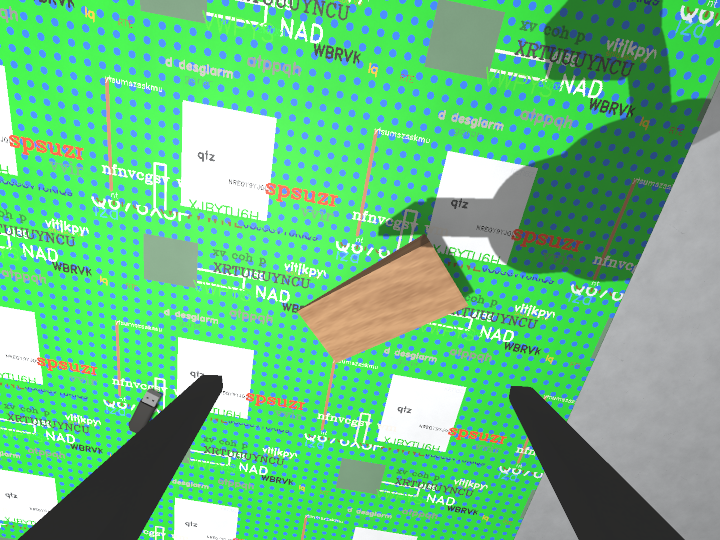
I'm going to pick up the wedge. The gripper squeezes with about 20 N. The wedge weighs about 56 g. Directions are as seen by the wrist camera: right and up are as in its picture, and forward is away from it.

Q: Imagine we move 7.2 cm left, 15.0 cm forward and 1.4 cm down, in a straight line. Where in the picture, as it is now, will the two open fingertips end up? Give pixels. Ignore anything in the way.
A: [202, 337] and [327, 341]

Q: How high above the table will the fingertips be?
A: 2.9 cm

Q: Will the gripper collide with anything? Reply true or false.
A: false
